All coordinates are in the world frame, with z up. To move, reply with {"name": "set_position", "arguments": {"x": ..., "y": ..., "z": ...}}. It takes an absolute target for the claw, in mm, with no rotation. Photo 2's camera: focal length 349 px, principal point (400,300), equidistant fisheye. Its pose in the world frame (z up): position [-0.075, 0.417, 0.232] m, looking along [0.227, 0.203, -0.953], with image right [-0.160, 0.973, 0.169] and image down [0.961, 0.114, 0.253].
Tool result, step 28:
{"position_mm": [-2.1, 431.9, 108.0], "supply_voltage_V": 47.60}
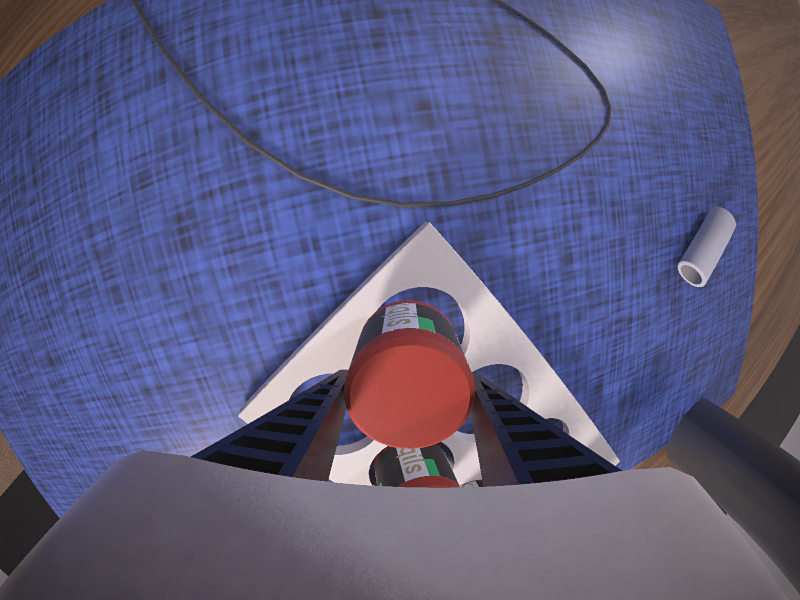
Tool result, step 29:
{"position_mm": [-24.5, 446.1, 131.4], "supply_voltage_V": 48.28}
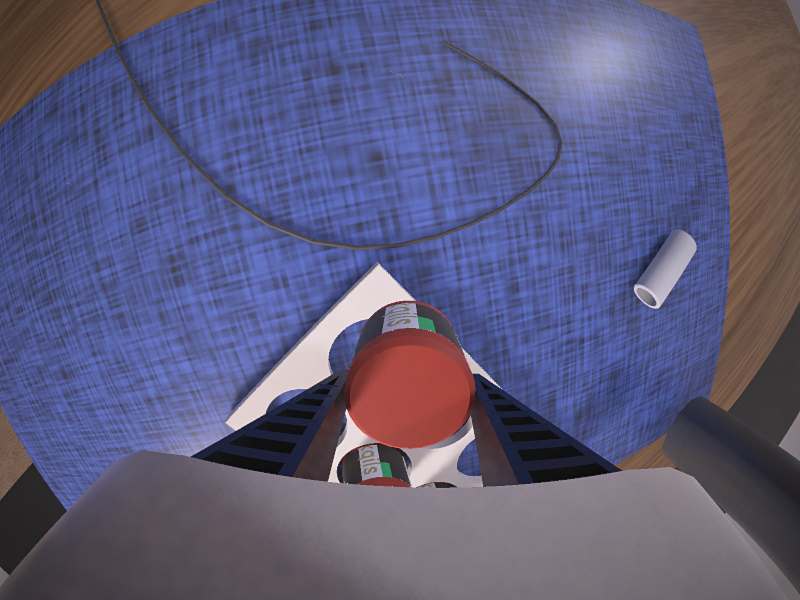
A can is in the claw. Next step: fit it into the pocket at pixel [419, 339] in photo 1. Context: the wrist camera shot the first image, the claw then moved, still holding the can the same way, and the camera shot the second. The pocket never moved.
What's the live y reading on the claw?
446.1 mm
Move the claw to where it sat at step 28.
{"name": "set_position", "arguments": {"x": -2.1, "y": 431.9, "z": 108.0}}
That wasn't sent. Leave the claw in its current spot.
{"name": "set_position", "arguments": {"x": -24.5, "y": 446.1, "z": 131.4}}
